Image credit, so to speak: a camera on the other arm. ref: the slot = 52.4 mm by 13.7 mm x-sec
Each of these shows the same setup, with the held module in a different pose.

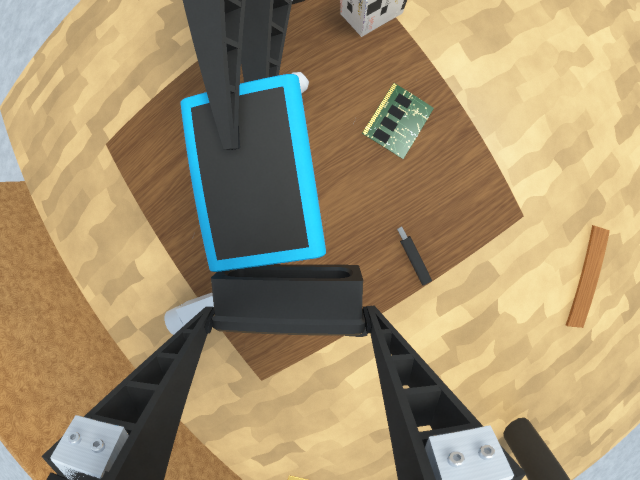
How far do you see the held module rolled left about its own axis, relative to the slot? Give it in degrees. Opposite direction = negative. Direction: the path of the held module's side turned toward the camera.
0

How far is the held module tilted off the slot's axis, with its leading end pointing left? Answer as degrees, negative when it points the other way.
-9

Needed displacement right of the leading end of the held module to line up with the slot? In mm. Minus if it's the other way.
8.8

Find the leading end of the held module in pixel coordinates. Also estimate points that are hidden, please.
(266, 262)

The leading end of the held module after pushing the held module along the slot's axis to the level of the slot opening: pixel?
(267, 271)

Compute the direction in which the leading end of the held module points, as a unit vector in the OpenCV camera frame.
[0.15, 0.97, 0.20]

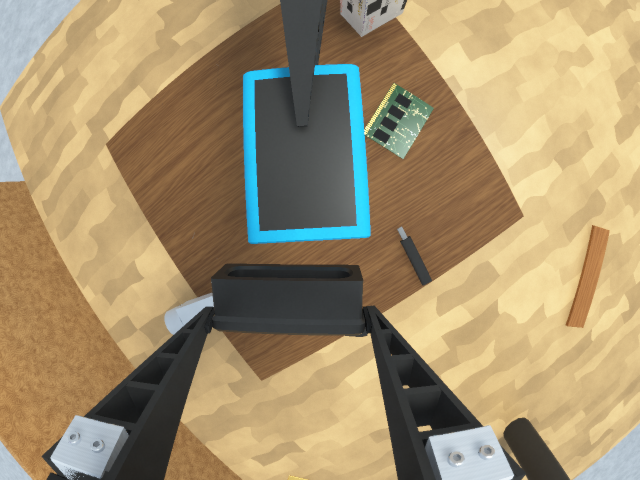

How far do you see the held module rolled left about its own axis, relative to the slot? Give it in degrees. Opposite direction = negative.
-1

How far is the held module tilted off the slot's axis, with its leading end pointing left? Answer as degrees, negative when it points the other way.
-3

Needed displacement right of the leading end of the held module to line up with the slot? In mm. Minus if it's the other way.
-9.2

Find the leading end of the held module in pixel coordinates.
(309, 240)

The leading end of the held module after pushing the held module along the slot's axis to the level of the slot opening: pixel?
(309, 271)

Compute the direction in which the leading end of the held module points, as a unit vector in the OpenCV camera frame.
[0.05, 1.00, 0.07]

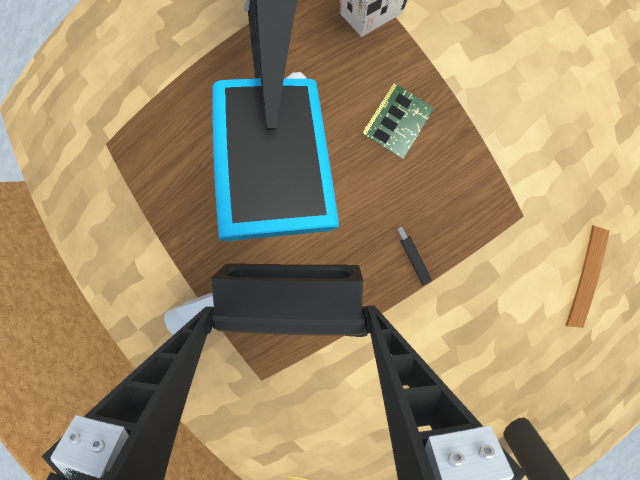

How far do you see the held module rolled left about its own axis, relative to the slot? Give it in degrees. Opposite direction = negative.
-17

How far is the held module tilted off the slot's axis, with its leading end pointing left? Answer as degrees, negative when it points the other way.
-6

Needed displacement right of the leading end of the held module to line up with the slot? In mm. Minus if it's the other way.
2.8

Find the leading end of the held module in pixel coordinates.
(280, 233)

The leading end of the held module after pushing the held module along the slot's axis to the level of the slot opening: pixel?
(281, 271)

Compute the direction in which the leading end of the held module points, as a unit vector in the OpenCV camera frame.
[0.14, 0.98, -0.14]

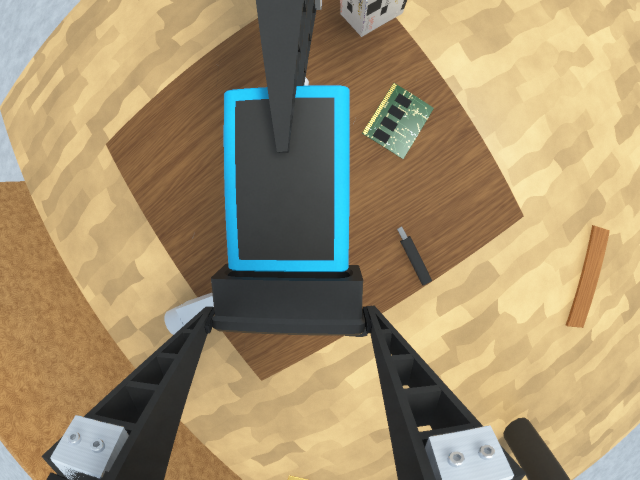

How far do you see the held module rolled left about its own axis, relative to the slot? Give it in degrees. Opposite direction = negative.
0

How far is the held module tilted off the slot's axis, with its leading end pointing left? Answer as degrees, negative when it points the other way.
0

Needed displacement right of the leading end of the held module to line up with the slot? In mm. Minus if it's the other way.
0.0

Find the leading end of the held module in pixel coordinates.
(287, 267)

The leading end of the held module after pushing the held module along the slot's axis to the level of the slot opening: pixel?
(287, 271)

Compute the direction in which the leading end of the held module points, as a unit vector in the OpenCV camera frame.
[0.00, 0.98, 0.20]

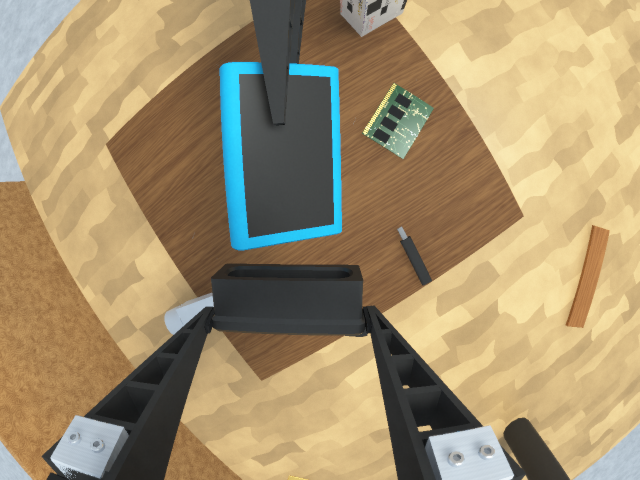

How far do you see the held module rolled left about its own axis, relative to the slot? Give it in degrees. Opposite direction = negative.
-28

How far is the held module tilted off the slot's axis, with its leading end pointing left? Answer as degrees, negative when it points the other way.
-2

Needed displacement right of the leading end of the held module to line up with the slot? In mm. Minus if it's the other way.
-0.8

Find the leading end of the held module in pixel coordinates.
(288, 238)

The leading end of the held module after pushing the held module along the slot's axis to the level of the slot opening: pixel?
(289, 266)

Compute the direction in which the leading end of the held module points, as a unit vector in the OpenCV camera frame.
[0.03, 0.95, 0.30]

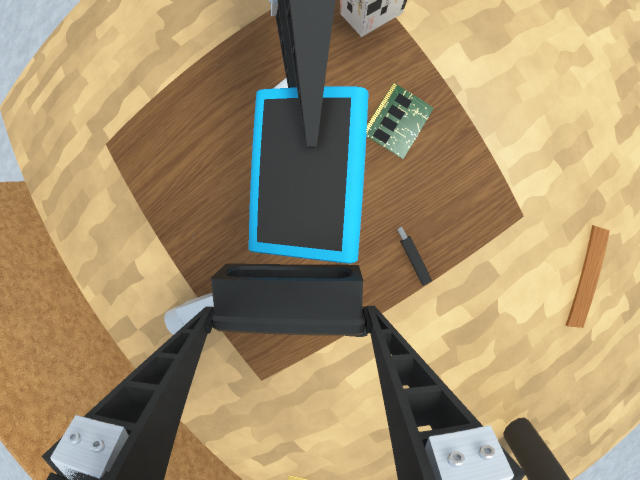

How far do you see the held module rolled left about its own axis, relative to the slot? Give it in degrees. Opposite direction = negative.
13

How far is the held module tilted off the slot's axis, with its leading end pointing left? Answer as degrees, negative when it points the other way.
4

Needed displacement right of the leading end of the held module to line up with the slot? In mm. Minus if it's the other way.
-6.0

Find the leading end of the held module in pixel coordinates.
(301, 255)

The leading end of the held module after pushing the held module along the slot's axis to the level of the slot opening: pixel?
(301, 264)

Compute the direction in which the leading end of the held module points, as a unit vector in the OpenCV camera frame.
[-0.06, 0.98, 0.17]

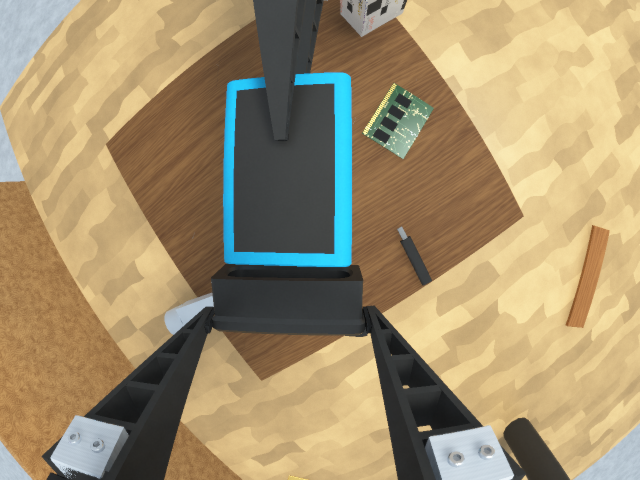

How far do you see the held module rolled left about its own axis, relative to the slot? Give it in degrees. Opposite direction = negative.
5

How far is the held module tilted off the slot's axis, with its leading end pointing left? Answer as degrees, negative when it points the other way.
1

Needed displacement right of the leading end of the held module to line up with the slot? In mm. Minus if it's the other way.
0.6

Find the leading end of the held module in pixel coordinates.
(286, 263)

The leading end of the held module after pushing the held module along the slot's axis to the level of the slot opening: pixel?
(286, 278)

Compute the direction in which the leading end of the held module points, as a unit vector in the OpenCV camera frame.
[0.00, 1.00, 0.09]

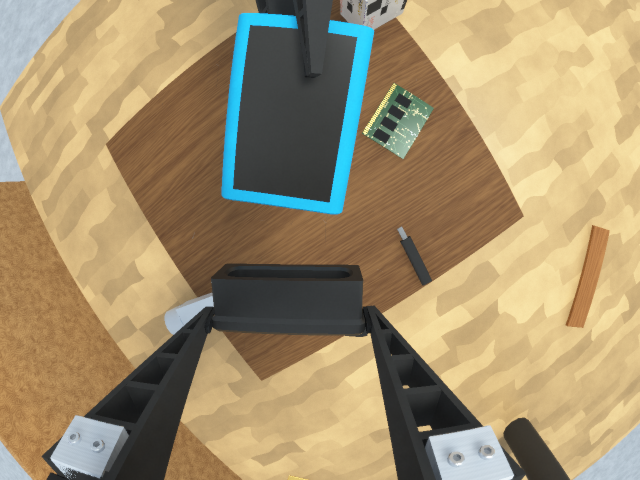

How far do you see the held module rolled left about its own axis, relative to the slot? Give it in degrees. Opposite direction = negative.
-1

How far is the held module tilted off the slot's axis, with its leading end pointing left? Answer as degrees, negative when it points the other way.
7

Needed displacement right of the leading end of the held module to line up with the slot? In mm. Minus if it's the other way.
2.0

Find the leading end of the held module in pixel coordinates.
(281, 202)

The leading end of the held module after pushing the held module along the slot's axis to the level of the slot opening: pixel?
(283, 270)

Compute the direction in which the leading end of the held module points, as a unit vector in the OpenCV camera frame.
[-0.15, 0.89, 0.43]
